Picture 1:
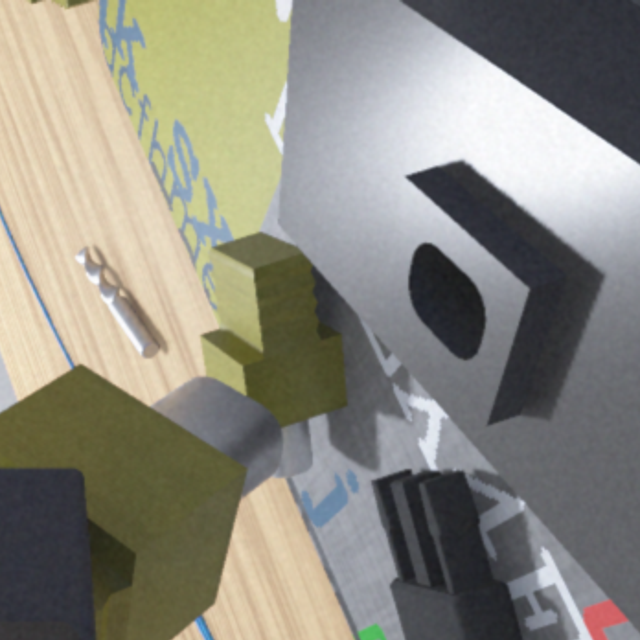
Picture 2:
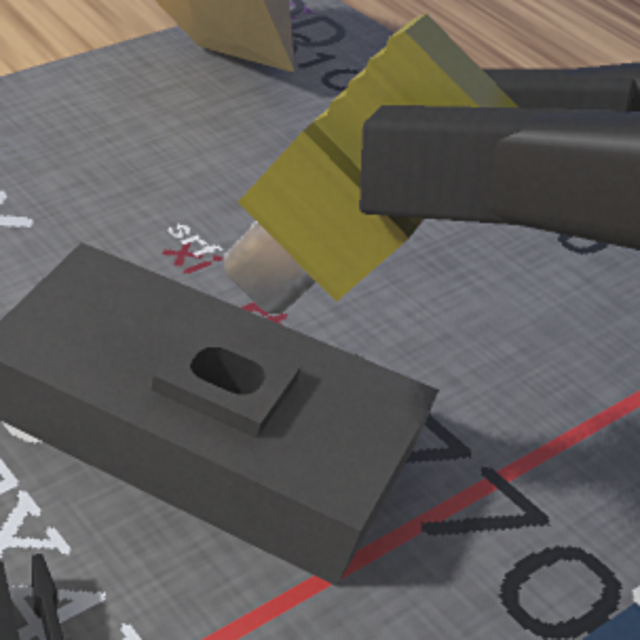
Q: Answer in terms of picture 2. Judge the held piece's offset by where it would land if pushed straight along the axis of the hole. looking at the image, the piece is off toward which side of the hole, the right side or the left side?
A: the right side
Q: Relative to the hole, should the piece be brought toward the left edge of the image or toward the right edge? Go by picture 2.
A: It should be brought toward the left edge.
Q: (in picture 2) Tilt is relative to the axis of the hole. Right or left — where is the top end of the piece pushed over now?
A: It is pushed over to the right.
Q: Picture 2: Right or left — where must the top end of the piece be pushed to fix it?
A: It must be pushed to the left.
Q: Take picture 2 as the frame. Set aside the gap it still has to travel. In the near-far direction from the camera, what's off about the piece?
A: It's too near the camera.
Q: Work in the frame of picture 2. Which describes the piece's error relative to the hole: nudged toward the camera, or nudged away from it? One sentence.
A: It's nudged toward the camera.
